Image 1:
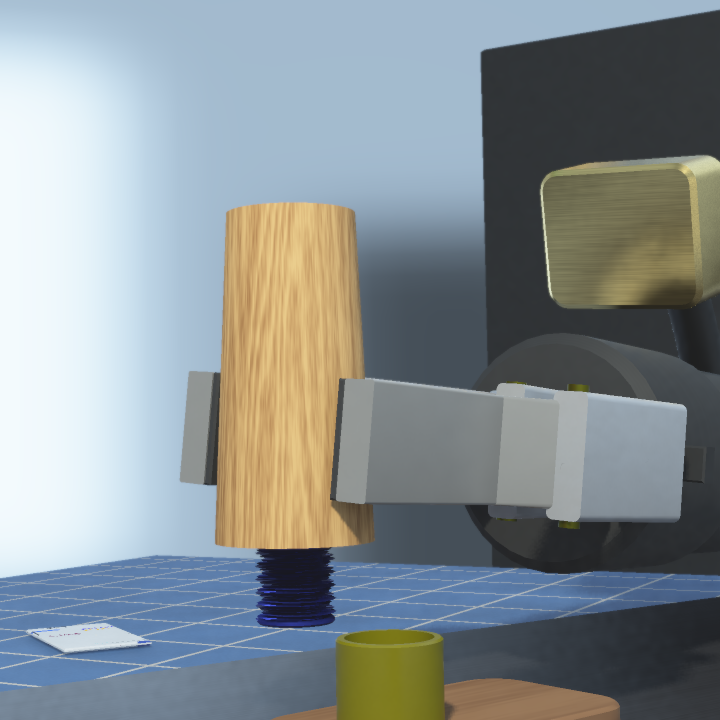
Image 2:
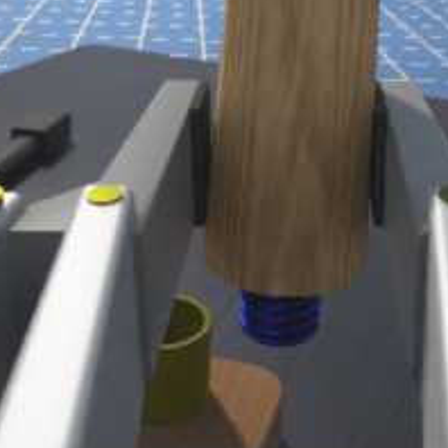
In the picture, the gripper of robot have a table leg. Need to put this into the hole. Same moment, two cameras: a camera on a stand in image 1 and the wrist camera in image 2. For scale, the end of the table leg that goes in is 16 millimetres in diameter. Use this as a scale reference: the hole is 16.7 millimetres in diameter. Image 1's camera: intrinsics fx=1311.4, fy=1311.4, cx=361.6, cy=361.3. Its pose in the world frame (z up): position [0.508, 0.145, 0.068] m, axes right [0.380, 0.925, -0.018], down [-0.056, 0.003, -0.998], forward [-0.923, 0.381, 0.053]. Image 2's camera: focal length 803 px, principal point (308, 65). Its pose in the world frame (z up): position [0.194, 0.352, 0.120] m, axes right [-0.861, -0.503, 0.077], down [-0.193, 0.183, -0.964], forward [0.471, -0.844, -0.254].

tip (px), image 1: (296, 622)
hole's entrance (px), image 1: (389, 637)
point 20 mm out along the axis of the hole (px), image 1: (387, 528)
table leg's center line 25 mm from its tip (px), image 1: (294, 494)
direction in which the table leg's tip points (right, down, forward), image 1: [0.02, 1.00, -0.05]
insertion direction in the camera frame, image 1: [0.02, 1.00, -0.05]
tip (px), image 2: (279, 325)
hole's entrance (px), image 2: (162, 319)
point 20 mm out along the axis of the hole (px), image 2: (165, 227)
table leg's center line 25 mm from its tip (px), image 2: (287, 208)
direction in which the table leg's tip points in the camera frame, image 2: [-0.07, 0.96, 0.25]
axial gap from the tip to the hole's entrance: 0.9 mm
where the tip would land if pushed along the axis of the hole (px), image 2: (278, 329)
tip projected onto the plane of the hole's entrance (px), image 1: (296, 627)
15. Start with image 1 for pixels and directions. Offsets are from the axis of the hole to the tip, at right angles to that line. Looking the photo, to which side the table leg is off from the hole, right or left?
Left
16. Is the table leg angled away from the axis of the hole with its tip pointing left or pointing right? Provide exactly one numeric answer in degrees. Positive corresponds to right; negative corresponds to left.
-0.1
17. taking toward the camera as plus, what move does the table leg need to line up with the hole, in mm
+14.8 mm
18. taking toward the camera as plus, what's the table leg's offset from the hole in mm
-14.8 mm
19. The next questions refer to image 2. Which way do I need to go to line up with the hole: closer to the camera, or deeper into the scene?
Deeper into the scene.
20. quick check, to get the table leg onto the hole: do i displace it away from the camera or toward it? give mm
away from the camera, 2.3 mm
